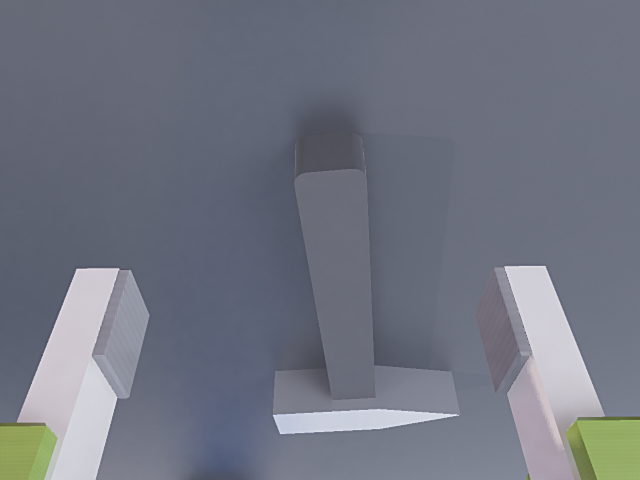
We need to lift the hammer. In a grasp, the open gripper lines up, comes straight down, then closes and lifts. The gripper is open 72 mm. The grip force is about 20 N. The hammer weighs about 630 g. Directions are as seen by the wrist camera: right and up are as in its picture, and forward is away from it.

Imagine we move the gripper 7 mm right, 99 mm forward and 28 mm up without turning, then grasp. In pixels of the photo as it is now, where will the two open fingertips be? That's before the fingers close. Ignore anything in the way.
[244, 196] and [422, 196]

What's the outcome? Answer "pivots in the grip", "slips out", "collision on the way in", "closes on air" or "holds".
pivots in the grip

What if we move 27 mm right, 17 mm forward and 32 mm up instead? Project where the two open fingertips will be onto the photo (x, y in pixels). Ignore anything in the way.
[277, 155] and [571, 154]
